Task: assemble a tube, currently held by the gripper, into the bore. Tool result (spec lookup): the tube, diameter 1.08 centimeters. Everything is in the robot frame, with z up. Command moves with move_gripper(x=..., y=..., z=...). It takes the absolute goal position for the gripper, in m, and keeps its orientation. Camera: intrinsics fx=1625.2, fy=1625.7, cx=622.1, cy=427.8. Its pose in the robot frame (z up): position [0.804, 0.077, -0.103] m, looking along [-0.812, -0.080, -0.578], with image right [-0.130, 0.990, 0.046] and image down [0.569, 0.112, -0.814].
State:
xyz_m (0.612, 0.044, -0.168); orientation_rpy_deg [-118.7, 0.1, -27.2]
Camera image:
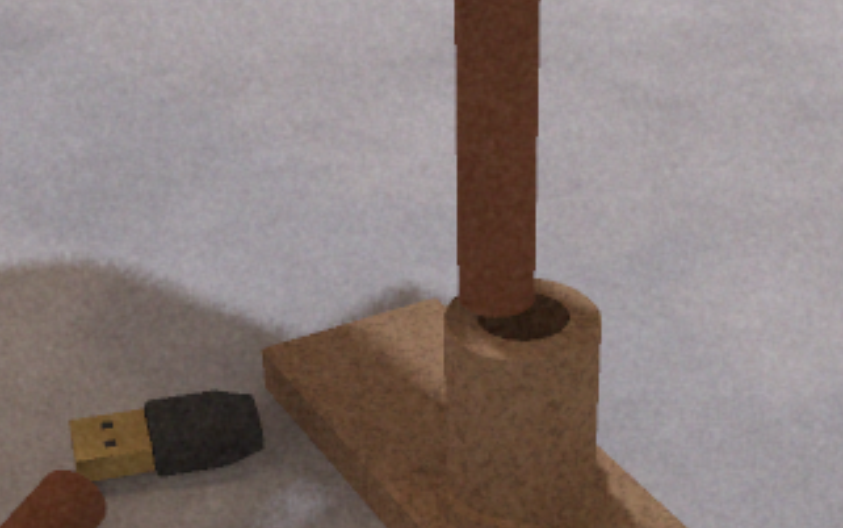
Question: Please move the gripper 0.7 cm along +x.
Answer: move_gripper(x=0.619, y=0.044, z=-0.168)
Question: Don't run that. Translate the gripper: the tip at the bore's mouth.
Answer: move_gripper(x=0.612, y=0.048, z=-0.171)
